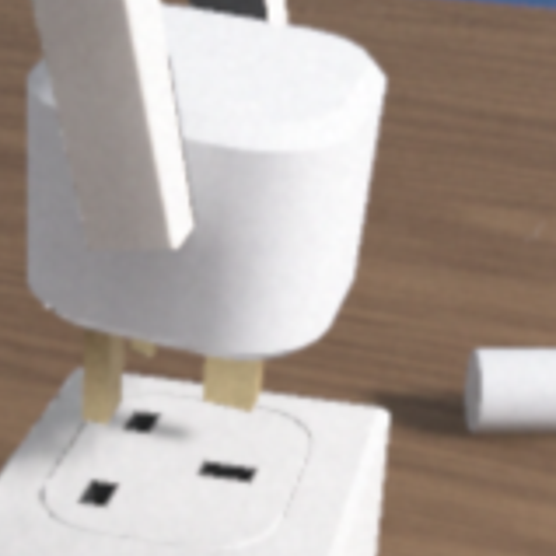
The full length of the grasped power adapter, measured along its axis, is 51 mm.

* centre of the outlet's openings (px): [180, 464]
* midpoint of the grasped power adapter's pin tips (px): [183, 391]
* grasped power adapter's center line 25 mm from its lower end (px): [196, 243]
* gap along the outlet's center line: 8 mm
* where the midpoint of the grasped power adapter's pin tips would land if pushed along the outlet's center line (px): [184, 437]
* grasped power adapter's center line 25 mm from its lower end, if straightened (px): [183, 238]

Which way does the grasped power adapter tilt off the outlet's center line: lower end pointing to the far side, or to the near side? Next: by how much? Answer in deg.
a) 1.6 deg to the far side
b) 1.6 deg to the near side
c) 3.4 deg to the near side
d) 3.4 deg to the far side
d

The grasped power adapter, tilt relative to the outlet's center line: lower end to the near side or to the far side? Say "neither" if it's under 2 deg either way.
far side

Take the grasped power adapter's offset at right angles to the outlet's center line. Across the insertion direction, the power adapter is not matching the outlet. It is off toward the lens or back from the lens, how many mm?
Back from the lens, 8 mm.
